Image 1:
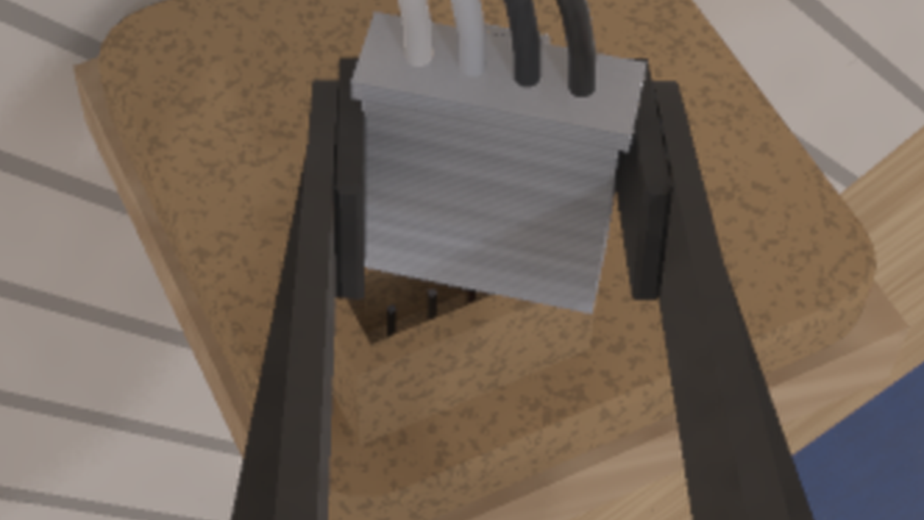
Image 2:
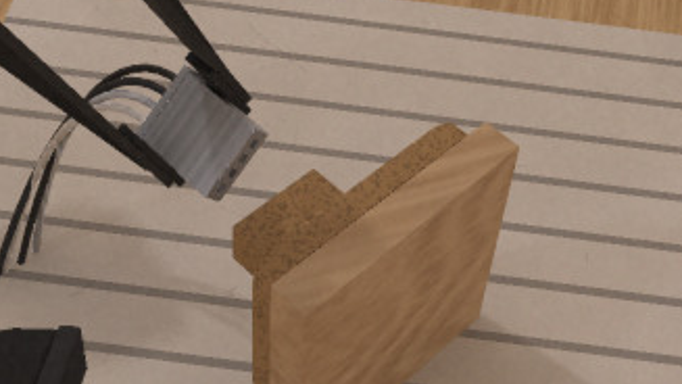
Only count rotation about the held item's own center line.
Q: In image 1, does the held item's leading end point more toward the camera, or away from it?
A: Away

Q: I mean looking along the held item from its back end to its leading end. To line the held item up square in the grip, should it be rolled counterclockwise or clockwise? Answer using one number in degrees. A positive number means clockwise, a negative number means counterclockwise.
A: -14

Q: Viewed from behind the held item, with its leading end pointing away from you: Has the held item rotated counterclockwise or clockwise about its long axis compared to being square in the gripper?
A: Clockwise

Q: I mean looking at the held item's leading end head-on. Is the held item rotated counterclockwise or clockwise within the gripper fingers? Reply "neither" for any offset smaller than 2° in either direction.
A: Counterclockwise

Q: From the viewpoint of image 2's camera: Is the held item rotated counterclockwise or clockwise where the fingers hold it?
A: Counterclockwise
